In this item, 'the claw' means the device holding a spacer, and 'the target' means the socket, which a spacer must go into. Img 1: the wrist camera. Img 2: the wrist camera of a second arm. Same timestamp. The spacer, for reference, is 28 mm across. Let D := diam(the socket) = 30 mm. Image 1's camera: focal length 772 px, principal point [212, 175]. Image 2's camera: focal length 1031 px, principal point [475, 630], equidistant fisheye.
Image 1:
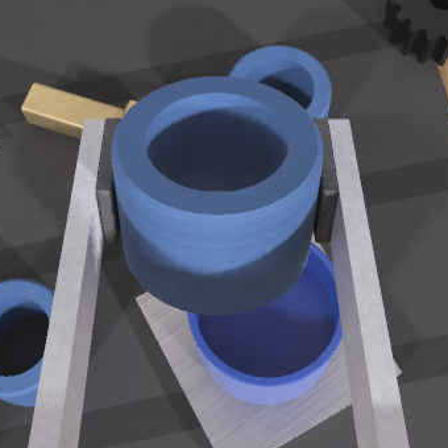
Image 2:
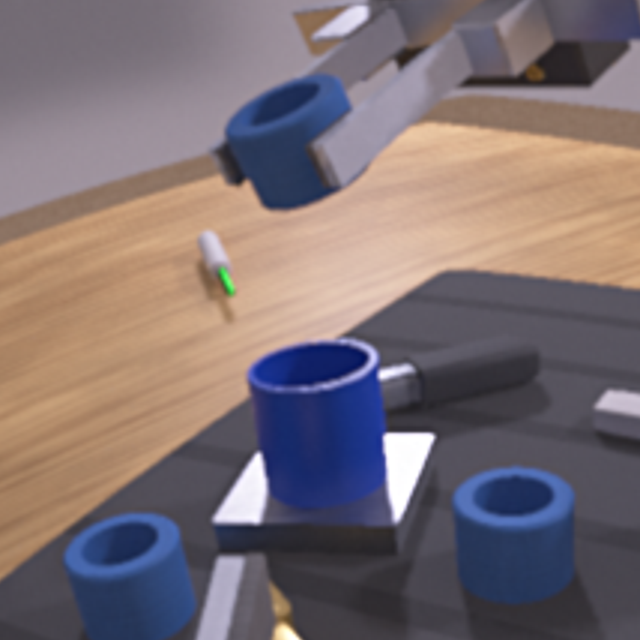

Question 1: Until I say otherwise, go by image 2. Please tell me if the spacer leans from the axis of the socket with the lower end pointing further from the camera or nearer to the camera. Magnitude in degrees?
13° further
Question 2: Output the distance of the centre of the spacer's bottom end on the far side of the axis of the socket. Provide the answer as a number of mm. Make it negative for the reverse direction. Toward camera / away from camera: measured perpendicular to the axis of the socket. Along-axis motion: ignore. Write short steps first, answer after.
Image 2: lower end at [315, 176], socket at [311, 363]
Image 1: lower end at [216, 236], socket at [266, 303]
Let g be the gap along the axis, d the offset away from image 2's camera, and s the offset to the right in image 2
s ≈ 6.4 mm
In image 2 it looks 42.9 mm out along the axis: 0.93 g + 0.37 d = 42.9
In image 1 it looks -8.1 mm across the axis (right is positive): 0.8 d - 0.61 s = -8.1
Solving: g = 48.2 mm, d = -5.2 mm
Final answer: -5.2
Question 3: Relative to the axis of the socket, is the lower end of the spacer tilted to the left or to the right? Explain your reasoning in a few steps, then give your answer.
Lower end at [315, 176]
20 mm back along its center line: [280, 103]
If it were straight, that would be at [306, 92]
The difference has a component of 27.4 px to the left
At about 4.56 px/mm, that's 27.4 / 4.56 = 6.0 mm
Its top leans asin(6.0 / 20) = 17° that way, so its lower end points to the right
Final answer: right
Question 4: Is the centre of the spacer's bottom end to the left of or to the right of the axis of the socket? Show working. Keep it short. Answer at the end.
Lower end at [315, 176], socket at [311, 363]
Gap along the axis ≈ 48.3 mm
Pushed straight in, it lands at [338, 368]
Its miss has a component of 25.6 px to the right
Scale that way ≈ 4.03 px/mm
Offset = 25.6 / 4.03 = 6.4 mm
Final answer: right
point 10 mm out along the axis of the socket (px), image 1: [267, 291]
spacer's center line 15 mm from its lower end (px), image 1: [217, 166]
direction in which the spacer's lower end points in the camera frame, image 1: [0.00, 0.69, 0.72]
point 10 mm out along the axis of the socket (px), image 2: [306, 326]
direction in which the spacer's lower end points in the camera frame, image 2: [0.31, 0.57, 0.76]
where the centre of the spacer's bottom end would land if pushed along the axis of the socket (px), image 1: [227, 309]
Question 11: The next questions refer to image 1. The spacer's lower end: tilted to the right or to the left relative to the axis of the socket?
left
